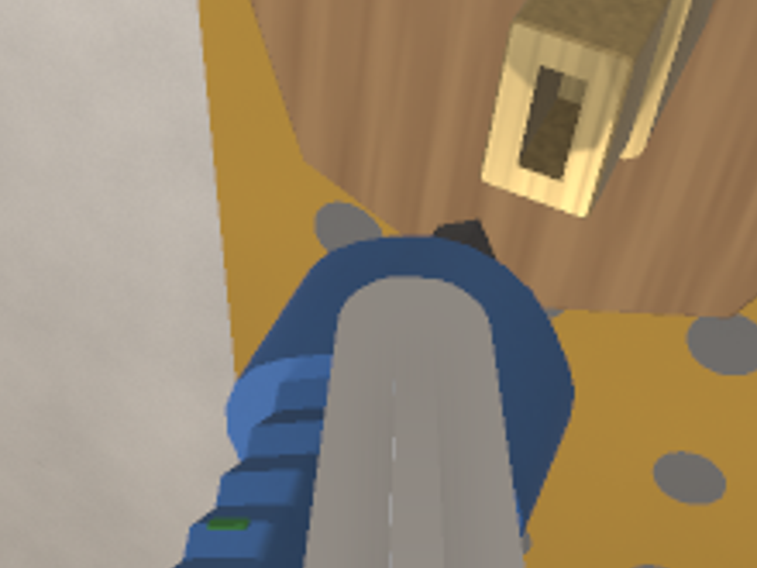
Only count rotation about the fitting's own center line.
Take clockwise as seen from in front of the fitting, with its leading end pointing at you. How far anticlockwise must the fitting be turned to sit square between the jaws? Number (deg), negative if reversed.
28
